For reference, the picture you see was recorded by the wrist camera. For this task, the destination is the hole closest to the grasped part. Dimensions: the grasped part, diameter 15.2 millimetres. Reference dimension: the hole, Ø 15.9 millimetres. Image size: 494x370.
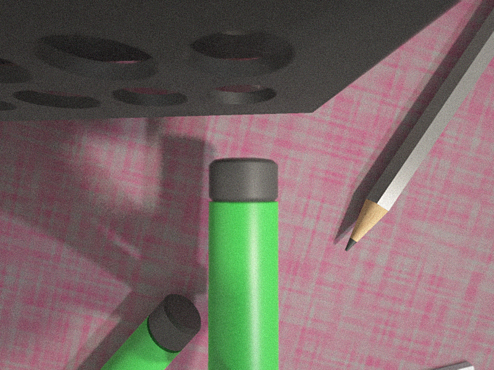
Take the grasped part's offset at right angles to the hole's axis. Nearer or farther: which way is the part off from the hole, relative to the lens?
Nearer

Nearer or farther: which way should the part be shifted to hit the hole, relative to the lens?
Farther

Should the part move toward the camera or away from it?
away

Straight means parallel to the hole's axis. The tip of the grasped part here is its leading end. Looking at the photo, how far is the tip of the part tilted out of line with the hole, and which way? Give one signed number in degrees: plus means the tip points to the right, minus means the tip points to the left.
2°

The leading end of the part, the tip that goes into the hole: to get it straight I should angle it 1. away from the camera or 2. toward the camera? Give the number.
2

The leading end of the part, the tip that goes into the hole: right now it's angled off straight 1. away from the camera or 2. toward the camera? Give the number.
1
